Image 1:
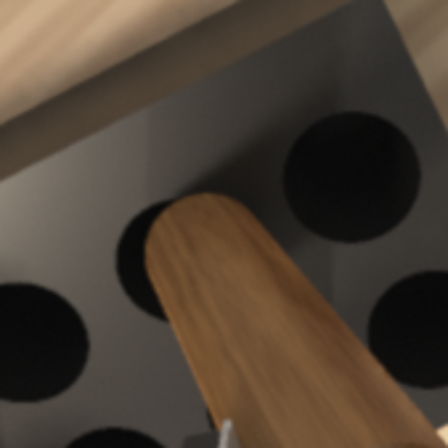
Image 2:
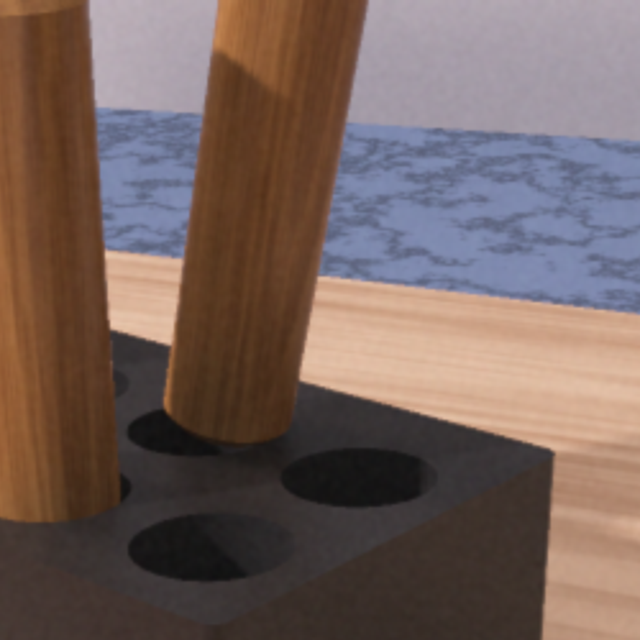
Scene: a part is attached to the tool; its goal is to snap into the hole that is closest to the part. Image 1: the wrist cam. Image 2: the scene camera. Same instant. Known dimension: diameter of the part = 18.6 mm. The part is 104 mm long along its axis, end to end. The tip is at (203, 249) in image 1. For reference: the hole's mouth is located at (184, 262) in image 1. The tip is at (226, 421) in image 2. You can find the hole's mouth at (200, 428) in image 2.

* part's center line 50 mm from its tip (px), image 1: (267, 350)
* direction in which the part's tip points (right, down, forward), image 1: [-0.26, -0.27, 0.93]
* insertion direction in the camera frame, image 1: [-0.08, -0.39, 0.92]
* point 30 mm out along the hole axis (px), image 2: (192, 217)
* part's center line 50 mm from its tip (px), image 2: (282, 66)
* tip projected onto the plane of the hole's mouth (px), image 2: (226, 433)
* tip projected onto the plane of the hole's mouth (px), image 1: (204, 245)
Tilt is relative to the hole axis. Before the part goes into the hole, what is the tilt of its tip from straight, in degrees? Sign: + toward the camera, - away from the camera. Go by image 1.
-8°
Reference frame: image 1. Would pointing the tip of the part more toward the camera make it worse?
No
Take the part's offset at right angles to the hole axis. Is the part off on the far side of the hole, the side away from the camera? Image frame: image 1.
No
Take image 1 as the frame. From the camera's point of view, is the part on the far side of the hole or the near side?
The near side
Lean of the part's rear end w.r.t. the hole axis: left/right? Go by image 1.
right
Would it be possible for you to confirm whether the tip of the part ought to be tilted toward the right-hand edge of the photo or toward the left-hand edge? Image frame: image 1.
It ought to be tilted toward the right-hand edge.
